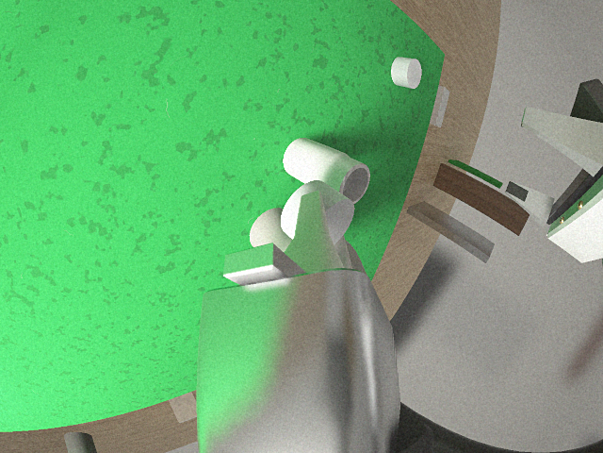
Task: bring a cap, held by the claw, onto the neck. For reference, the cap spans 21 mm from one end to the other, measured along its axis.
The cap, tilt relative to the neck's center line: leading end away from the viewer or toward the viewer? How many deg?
toward, 7°
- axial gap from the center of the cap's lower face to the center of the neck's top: 3.6 mm
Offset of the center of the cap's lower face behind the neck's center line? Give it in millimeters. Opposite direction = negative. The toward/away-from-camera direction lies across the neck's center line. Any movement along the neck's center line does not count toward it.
-39.0
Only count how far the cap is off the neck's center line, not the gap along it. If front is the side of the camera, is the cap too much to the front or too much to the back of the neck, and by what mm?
Too much to the front, 39.0 mm.
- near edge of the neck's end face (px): [345, 177]
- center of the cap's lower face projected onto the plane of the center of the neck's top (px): [301, 205]
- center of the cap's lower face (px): [305, 208]
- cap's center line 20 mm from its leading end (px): [330, 227]
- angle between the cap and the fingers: 40°
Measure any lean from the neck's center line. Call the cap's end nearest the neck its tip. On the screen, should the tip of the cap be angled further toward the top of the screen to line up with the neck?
No
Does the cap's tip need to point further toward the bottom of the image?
Yes
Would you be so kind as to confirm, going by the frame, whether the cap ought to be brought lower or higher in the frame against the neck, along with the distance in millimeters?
Higher, 29.1 mm
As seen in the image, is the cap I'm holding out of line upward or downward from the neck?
downward
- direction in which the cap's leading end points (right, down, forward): [-0.65, -0.56, 0.51]
